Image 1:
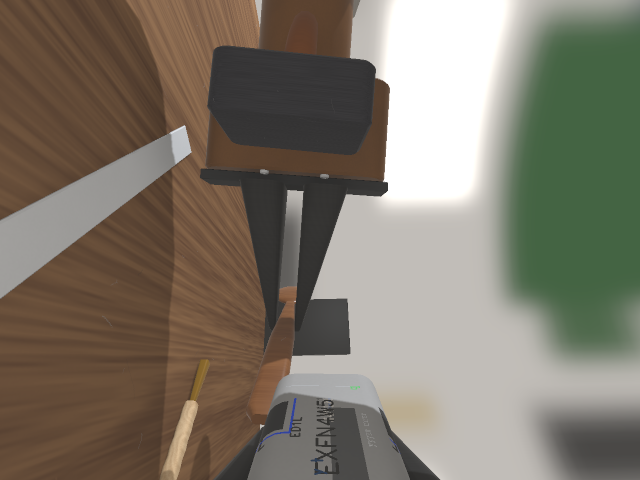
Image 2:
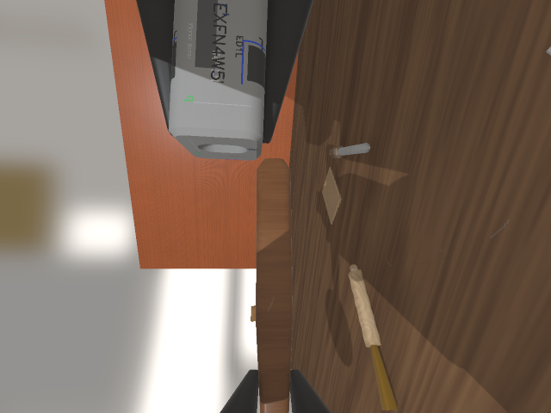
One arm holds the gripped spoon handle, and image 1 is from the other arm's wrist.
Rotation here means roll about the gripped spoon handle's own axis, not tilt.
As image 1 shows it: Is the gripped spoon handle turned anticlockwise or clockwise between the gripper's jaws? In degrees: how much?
0.0°
